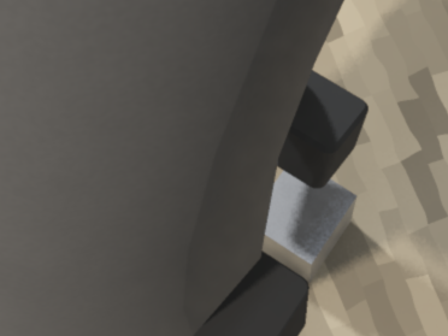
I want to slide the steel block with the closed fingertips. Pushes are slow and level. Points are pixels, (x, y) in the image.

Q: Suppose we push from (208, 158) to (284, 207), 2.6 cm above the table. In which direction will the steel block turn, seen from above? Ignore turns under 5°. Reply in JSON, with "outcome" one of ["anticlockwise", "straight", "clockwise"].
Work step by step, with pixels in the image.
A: In the image, it goes mostly right.
The center of mass is at (301, 221).
The push's line passes through the center of mass.
Pushing right, through the center of mass, slides it with almost no turn.
Answer: {"outcome": "straight"}
